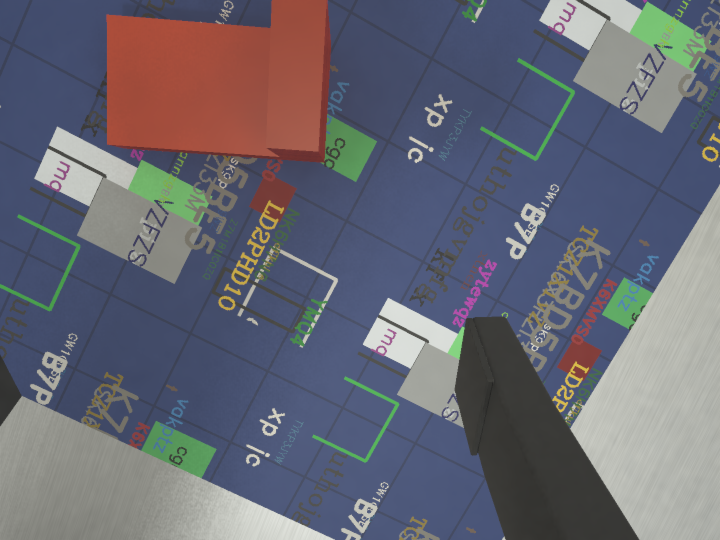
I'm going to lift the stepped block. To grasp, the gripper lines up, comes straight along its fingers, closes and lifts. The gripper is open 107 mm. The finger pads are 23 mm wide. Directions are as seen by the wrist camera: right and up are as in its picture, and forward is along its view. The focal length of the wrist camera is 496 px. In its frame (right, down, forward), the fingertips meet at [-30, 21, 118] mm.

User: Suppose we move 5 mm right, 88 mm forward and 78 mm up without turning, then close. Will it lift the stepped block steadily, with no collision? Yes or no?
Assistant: Yes

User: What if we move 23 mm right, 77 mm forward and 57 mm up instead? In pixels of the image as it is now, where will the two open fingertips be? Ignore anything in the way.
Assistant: [205, 177] and [479, 177]

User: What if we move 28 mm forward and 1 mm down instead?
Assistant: [74, 347] and [440, 343]

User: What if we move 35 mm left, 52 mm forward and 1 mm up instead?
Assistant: [11, 330] and [327, 326]

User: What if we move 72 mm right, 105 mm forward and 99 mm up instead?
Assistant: [334, 96] and [571, 97]

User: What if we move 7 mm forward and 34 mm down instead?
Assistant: [24, 495] and [454, 486]

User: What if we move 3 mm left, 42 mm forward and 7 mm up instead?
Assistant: [90, 314] and [423, 311]
